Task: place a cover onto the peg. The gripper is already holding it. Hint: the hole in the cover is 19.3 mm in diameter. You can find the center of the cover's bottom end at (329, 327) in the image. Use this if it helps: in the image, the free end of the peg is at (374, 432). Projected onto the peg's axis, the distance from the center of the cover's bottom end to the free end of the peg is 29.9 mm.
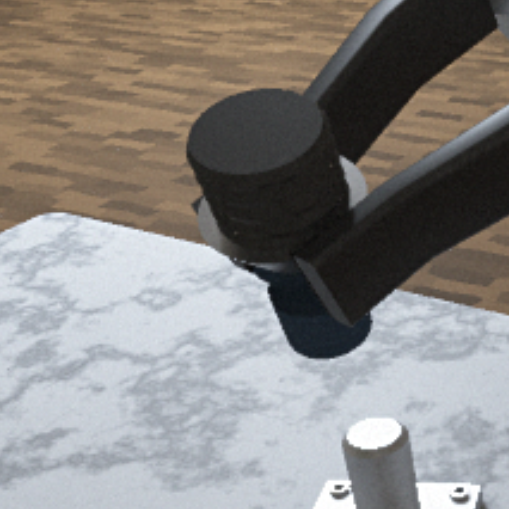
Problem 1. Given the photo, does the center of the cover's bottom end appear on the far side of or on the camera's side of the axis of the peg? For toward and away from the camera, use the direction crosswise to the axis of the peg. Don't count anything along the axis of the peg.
Far side
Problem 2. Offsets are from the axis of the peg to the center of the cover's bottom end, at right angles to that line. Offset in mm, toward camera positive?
-9 mm
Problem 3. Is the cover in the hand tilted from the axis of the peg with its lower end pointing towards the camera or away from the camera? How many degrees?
18.4° away
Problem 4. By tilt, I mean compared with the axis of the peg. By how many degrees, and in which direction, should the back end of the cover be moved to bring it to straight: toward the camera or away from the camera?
18.4°, away from the camera
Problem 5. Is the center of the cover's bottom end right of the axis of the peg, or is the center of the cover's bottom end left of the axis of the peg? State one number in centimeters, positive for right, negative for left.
-0.6
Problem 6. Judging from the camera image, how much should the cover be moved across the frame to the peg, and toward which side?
6 mm toward the right
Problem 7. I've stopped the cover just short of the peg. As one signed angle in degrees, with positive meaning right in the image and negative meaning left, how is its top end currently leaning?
-5.9°
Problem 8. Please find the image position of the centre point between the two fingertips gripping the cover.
(268, 264)
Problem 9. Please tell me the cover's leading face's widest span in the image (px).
87
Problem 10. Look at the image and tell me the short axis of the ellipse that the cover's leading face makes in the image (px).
62
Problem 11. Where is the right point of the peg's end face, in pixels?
(400, 427)
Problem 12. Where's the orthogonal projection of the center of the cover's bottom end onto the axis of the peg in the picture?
(356, 339)
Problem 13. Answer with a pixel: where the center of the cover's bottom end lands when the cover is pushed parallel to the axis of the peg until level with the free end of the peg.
(348, 419)
